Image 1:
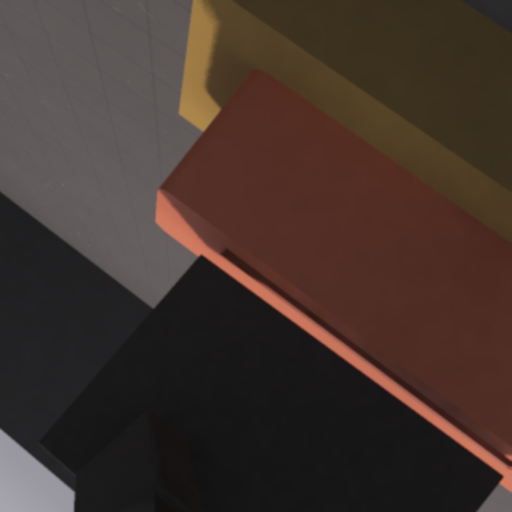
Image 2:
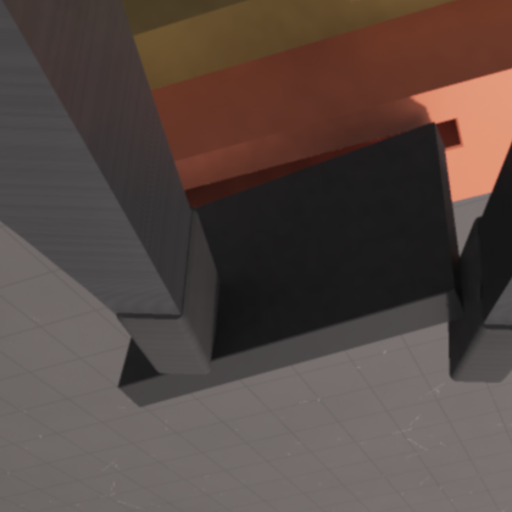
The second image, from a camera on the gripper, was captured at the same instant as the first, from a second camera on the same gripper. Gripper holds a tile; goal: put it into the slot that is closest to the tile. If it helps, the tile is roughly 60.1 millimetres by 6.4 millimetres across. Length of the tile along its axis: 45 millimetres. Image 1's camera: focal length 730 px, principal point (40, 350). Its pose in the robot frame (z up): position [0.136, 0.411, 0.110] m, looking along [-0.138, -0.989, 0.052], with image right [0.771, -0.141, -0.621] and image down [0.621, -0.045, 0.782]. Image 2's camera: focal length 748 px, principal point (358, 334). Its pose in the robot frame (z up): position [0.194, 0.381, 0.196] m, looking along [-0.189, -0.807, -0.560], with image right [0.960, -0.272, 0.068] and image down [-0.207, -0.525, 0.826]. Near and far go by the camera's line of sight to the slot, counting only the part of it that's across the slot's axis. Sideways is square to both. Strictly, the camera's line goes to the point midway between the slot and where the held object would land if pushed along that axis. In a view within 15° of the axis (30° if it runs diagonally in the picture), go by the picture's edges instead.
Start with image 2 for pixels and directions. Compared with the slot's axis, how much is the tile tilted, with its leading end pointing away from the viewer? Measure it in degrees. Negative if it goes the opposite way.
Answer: 7.4
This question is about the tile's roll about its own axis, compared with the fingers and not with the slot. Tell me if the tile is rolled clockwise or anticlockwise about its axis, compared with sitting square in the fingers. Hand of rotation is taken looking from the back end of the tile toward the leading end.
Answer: Anticlockwise
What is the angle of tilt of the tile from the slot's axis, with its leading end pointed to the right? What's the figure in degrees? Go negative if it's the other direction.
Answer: 4.1
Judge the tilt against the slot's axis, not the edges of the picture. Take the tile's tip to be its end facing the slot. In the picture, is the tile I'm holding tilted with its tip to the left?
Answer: No
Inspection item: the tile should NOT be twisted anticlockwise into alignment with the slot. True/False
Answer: True
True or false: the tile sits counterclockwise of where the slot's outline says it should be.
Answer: True.
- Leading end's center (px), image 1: (338, 361)
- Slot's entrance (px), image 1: (364, 357)
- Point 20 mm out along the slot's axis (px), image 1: (290, 446)
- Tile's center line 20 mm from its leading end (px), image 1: (265, 449)
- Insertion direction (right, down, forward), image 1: [0.62, -0.78, -0.05]
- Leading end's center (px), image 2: (297, 184)
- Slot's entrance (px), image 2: (312, 171)
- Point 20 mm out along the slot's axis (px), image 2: (315, 245)
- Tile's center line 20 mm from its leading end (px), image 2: (291, 251)
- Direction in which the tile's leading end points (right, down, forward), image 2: [0.00, -0.75, 0.66]
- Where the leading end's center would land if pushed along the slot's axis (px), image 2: (297, 172)
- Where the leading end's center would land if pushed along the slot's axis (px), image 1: (351, 346)
